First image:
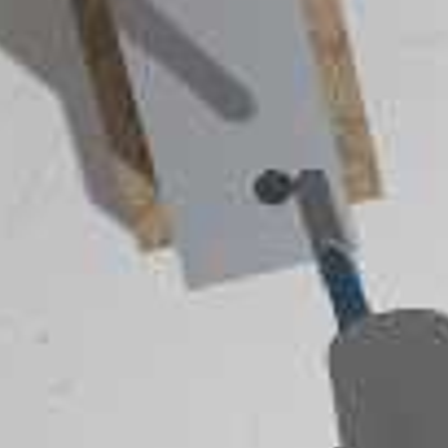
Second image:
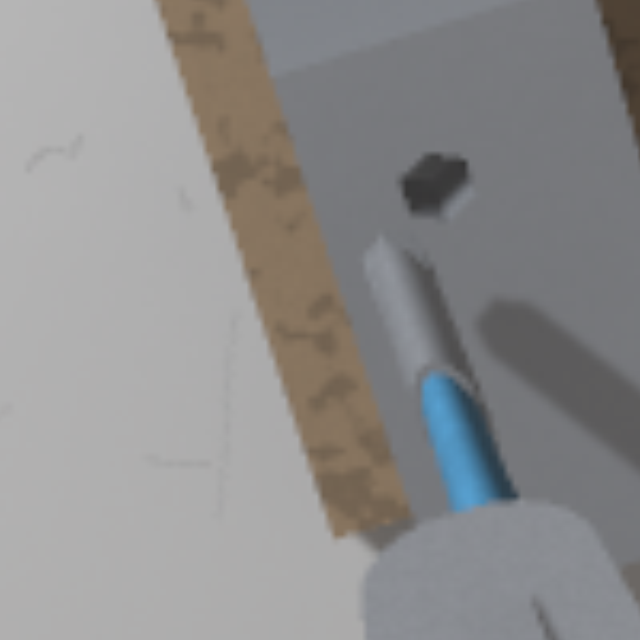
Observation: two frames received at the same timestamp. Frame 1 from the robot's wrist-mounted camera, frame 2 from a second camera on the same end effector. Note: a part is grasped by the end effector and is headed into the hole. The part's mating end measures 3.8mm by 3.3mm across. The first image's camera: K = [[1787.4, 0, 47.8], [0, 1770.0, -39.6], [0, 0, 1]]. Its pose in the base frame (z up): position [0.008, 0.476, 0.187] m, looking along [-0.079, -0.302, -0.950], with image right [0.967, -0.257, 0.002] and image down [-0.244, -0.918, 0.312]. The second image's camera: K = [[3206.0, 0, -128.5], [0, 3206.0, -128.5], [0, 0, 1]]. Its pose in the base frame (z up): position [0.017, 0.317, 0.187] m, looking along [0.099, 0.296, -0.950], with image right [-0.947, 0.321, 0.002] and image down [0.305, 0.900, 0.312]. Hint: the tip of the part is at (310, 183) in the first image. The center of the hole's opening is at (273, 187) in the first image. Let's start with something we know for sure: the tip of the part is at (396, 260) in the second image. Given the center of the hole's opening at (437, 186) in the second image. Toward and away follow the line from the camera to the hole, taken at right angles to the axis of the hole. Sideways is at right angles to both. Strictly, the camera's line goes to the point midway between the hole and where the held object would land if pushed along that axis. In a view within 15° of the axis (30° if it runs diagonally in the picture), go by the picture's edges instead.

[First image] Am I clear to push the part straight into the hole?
No. Twist the part 7 degrees clockwise, as seen from its tail end. Shift the part 3.5 mm left and 1.4 mm away from the camera. Then guide it straight in.
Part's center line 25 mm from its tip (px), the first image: (351, 310)
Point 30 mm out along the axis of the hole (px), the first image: (317, 340)
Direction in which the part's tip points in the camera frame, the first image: [0.00, -0.31, 0.95]
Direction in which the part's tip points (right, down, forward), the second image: [0.00, -0.31, 0.95]
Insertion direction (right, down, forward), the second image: [0.00, -0.31, 0.95]
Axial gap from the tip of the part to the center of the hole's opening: 4.0 mm
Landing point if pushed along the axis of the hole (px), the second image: (384, 229)
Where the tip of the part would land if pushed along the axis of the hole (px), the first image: (304, 166)
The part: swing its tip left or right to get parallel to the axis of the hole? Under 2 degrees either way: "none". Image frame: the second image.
none
